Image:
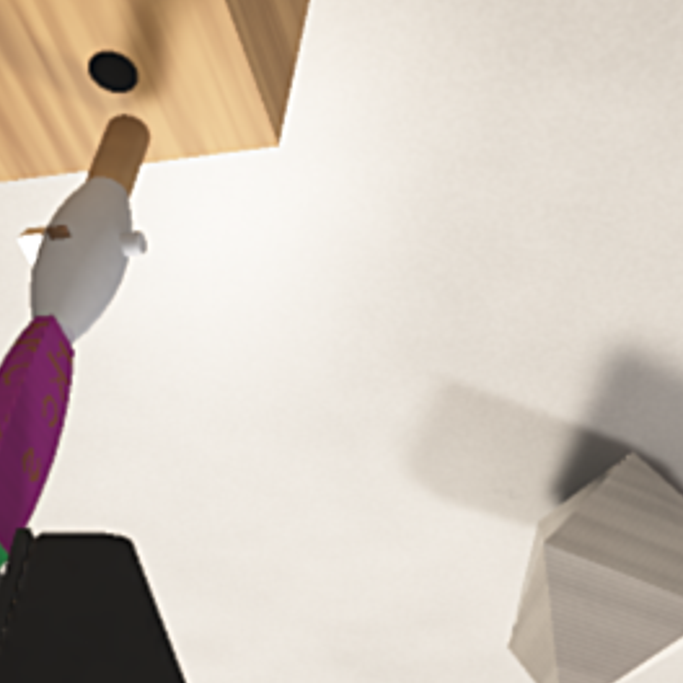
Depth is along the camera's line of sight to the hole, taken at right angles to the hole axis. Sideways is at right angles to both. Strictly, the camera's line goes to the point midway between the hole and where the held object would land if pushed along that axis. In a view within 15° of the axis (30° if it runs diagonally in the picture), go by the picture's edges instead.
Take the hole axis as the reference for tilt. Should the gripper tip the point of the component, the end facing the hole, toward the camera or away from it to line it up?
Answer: Toward the camera
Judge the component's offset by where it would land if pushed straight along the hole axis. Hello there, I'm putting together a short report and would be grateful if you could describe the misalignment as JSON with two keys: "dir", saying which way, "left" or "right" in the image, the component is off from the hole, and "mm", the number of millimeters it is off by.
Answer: {"dir": "right", "mm": 2.9}
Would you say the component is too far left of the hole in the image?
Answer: No
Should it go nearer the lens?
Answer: Yes
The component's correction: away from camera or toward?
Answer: Toward the camera.
